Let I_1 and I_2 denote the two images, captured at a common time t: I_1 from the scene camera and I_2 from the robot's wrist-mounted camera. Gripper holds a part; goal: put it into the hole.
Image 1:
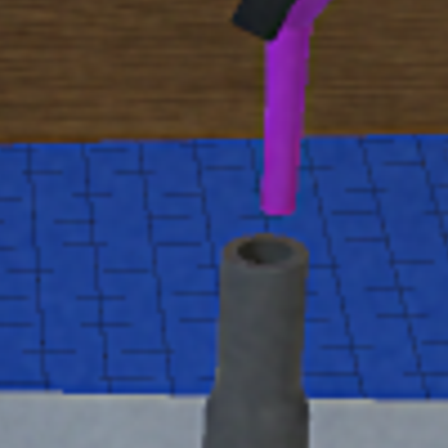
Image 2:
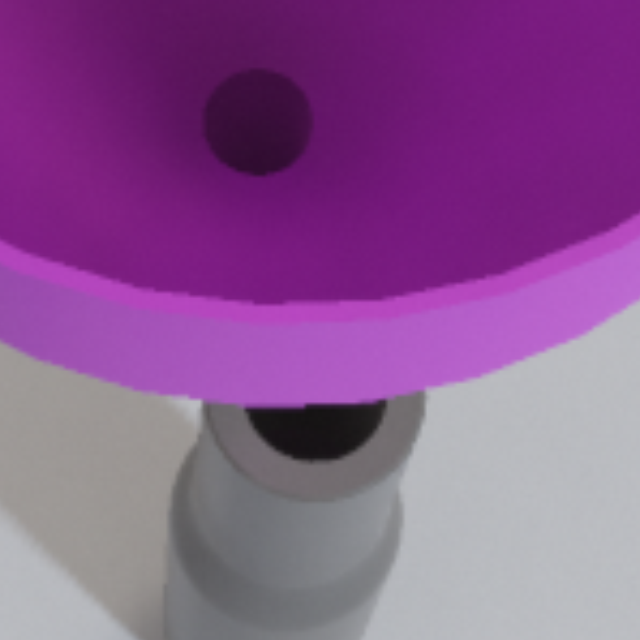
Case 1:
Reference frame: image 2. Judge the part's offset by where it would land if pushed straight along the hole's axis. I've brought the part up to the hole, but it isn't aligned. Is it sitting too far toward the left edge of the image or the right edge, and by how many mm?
The left edge, 5.9 mm
